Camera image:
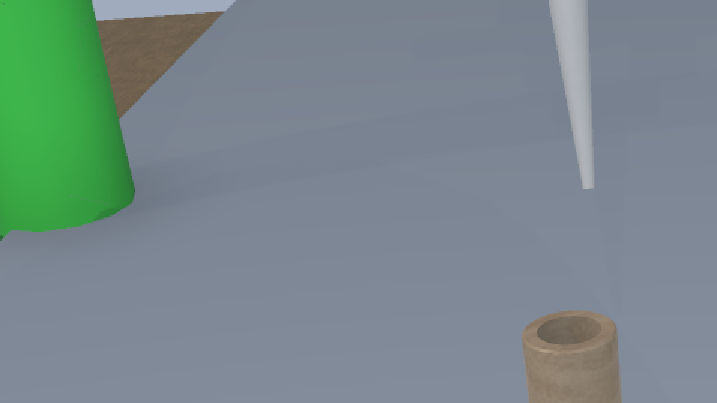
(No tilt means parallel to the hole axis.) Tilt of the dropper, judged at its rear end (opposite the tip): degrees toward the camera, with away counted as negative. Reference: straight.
-11°
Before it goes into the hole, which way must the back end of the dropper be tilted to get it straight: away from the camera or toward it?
The back end must be tilted 11° toward the camera.
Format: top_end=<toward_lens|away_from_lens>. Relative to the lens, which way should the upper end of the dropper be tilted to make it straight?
top_end=toward_lens
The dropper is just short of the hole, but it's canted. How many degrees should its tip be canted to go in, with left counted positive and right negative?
+2°
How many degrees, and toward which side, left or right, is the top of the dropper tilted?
2 degrees, left
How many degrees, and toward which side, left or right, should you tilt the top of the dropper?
2 degrees, right
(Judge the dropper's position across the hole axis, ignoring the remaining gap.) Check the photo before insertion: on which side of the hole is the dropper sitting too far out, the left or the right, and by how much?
The right, 5 mm
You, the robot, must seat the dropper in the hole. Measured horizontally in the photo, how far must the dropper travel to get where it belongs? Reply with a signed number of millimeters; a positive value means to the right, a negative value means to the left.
-5 mm
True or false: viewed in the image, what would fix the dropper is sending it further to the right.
False
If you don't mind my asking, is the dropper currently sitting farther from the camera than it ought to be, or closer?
closer
